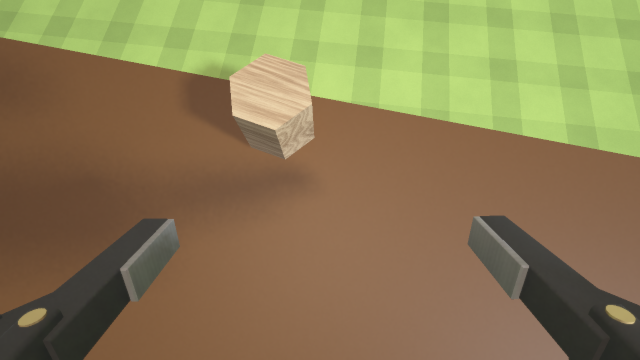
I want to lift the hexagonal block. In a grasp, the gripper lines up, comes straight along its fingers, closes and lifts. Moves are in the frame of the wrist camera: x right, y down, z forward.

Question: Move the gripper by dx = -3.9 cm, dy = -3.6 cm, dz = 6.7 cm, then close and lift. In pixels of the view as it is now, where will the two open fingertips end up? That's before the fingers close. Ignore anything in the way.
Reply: (168, 153) and (348, 151)

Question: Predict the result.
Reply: A finger catches its edge, and pushes it aside.

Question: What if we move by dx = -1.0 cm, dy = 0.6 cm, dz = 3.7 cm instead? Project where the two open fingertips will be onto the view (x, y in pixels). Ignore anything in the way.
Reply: (194, 231) and (411, 230)

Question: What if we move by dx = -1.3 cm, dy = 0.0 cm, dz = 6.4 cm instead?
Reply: (209, 213) and (392, 211)

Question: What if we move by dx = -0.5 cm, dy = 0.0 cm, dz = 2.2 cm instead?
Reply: (190, 223) and (432, 221)

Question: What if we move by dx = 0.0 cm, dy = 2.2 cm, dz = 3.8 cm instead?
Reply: (214, 261) and (430, 259)
